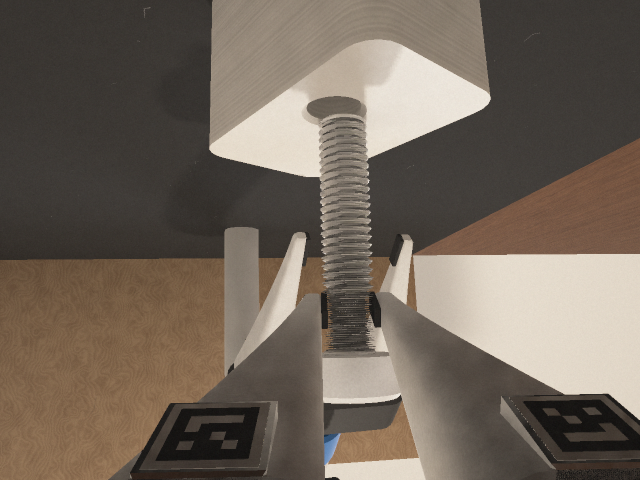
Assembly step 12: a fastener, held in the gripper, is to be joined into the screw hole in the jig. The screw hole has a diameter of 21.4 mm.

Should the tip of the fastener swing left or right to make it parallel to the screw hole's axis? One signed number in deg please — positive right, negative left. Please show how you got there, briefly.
Tip at [342, 123]
50 mm back along its center line: [346, 243]
If it were straight, that would be at [347, 243]
The difference has a component of 1.2 px left
At about 2.59 px/mm, that's 1.2 / 2.59 = 0.5 mm
Its tail end leans asin(0.5 / 50) = 1° that way, so its tip points right
Answer: -1
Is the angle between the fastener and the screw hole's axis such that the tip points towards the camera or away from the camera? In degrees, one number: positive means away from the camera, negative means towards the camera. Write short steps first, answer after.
Tip at [342, 123]
50 mm back along its center line: [346, 243]
If it were straight, that would be at [347, 243]
The difference has a component of 0.4 px away from the camera
At about 0.48 px/mm, that's 0.4 / 0.48 = 0.8 mm
Its tail end leans asin(0.8 / 50) = 1° that way, so its tip points towards the camera
Answer: -1
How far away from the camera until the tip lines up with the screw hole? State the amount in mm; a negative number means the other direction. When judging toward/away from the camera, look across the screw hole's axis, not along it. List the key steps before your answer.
Tip at [342, 123], screw hole at [334, 112]
Gap along the axis ≈ 0.3 mm
Pushed straight in, it lands at [342, 122]
Its miss has a component of 10.4 px away from the camera
Scale that way ≈ 1.14 px/mm
Offset = 10.4 / 1.14 = 9.1 mm
Answer: -9.1
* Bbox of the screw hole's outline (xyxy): [306, 98, 361, 124]
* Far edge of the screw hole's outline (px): [334, 124]
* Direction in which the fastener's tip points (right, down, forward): [-0.02, -0.98, 0.19]
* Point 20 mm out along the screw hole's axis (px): [336, 161]
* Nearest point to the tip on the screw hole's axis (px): [334, 113]
